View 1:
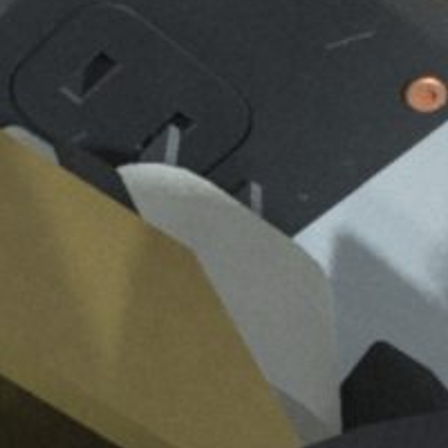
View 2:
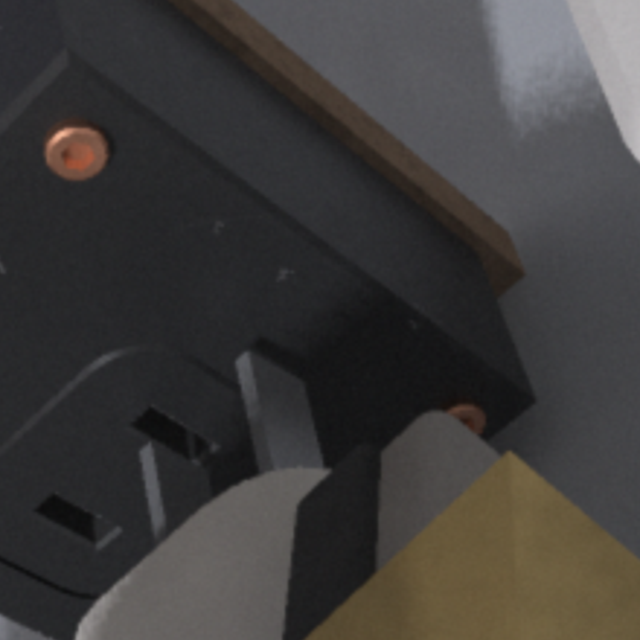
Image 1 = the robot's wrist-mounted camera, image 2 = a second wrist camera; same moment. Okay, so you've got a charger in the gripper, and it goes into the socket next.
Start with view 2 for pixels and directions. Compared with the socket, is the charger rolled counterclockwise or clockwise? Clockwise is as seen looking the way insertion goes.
Counterclockwise
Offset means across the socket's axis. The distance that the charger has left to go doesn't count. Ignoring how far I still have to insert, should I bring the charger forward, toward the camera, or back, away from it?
I should bring it back.
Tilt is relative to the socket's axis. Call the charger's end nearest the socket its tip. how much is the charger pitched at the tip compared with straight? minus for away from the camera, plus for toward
+2°
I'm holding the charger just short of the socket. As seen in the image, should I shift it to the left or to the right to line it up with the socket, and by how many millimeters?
To the left, 9.5 mm
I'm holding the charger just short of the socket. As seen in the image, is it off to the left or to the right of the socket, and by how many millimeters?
To the right, 9.5 mm
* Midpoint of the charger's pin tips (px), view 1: [200, 169]
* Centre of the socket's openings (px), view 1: [128, 106]
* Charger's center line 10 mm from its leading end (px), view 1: [195, 215]
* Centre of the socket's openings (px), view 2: [123, 480]
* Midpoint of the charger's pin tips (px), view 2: [220, 413]
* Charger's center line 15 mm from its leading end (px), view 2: [247, 546]
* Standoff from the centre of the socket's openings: 2.1 mm
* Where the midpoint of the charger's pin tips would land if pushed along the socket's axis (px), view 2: [215, 397]
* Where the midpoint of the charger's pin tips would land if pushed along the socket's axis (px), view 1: [200, 160]
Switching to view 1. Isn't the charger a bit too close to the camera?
No
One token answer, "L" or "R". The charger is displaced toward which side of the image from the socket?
R
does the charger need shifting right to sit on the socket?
no
